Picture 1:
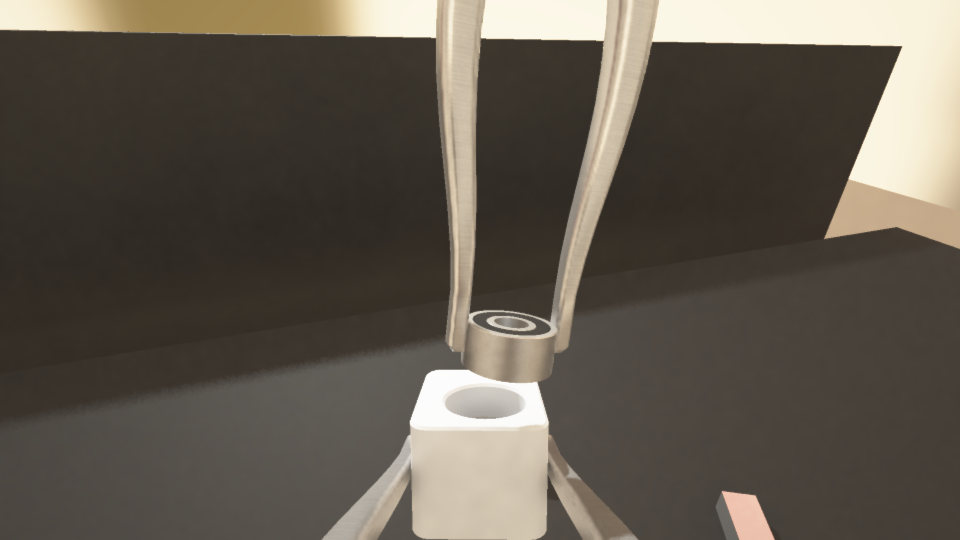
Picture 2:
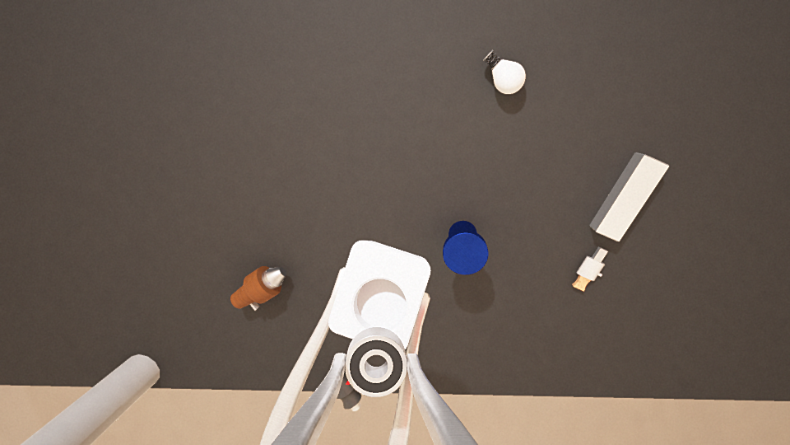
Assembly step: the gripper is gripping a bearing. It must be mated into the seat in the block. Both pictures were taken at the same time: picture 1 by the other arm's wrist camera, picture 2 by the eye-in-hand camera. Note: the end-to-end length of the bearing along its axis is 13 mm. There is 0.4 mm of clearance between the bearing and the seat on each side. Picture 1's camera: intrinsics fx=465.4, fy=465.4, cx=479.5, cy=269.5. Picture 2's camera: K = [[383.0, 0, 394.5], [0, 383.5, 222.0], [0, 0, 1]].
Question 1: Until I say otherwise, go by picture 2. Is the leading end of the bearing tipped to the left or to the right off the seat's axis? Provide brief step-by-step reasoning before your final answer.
Leading end at (376, 355)
10 mm back along its center line: (376, 364)
If it were straight, that would be at (374, 362)
The difference has a component of 2.2 px to the right
At about 2.27 px/mm, that's 2.2 / 2.27 = 1.0 mm
Its tail end leans asin(1.0 / 10) = 6° that way, so its leading end points to the left
Answer: left

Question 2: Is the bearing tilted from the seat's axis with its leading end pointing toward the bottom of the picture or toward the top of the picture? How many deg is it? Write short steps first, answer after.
Leading end at (376, 355)
10 mm back along its center line: (376, 364)
If it were straight, that would be at (374, 362)
The difference has a component of 1.5 px toward the bottom of the picture
At about 2.33 px/mm, that's 1.5 / 2.33 = 0.6 mm
Its tail end leans asin(0.6 / 10) = 3° that way, so its leading end points toward the top of the picture
Answer: up, 3°

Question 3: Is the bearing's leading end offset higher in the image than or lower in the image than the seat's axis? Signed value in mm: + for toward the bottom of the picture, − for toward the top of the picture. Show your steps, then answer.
Leading end at (376, 355), seat at (379, 306)
Gap along the axis ≈ 19.1 mm
Pushed straight in, it lands at (380, 344)
Its miss has a component of 38.8 px toward the bottom of the picture
Scale that way ≈ 1.97 px/mm
Offset = 38.8 / 1.97 = 19.7 mm
Answer: 19.7
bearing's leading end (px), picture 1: (506, 364)
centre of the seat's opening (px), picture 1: (485, 399)
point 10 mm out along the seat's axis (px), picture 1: (485, 371)
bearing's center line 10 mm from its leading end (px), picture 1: (510, 331)
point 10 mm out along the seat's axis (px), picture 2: (378, 309)
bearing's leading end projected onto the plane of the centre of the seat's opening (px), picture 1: (505, 425)

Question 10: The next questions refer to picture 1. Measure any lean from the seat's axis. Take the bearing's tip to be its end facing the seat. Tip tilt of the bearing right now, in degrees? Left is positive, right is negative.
+6°

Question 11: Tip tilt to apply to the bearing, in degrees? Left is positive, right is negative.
-6°

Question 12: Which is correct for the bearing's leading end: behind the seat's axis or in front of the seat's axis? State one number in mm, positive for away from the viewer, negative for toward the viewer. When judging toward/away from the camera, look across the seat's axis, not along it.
-18.6

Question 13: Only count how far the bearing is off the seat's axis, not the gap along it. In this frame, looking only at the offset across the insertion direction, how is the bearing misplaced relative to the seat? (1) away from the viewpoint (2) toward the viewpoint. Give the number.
2
